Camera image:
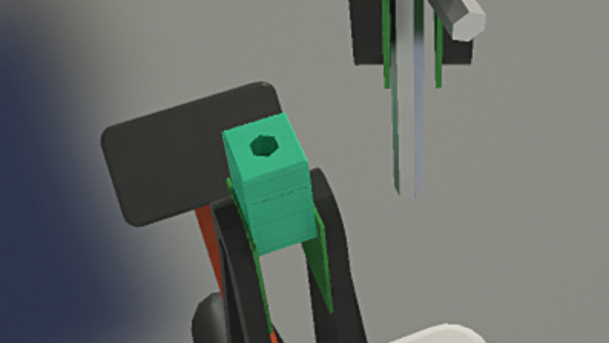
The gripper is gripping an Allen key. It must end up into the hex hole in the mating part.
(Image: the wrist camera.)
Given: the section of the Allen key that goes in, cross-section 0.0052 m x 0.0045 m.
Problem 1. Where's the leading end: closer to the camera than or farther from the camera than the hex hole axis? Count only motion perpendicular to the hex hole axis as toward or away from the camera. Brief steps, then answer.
Leading end at (408, 188), hex hole at (264, 145)
Gap along the axis ≈ 0.1 mm
Pushed straight in, it lands at (408, 188)
Its miss has a component of 56.3 px closer to the camera
Scale that way ≈ 4.36 px/mm
Offset = 56.3 / 4.36 = 12.9 mm
Answer: closer

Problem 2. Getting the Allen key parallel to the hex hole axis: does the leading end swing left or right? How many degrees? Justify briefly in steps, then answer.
Leading end at (408, 188)
30 mm back along its center line: (407, 71)
If it were straight, that would be at (407, 71)
The difference has a component of 0.0 px left
At about 6.41 px/mm, that's 0.0 / 6.41 = 0.0 mm
Its rear end leans asin(0.0 / 30) = 0° that way
Answer: 0°

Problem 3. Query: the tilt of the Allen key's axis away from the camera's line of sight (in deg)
37°

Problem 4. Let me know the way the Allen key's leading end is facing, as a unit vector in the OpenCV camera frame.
[0.03, 0.68, 0.73]

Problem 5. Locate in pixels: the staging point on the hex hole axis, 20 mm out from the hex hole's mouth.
(251, 70)
